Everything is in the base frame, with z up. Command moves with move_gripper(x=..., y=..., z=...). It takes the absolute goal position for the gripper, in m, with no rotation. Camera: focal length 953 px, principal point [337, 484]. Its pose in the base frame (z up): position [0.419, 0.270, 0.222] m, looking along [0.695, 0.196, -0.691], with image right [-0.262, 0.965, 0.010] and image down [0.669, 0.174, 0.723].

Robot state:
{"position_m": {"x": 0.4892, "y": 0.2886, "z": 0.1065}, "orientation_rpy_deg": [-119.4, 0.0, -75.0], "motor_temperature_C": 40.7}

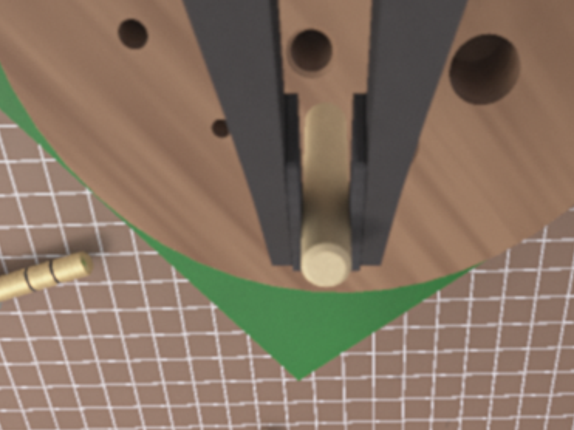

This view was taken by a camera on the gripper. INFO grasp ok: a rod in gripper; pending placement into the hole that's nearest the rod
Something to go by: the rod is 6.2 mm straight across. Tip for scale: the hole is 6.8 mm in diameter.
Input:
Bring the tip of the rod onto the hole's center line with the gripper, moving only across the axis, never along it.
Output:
move_gripper(x=0.4854, y=0.2853, z=0.1065)
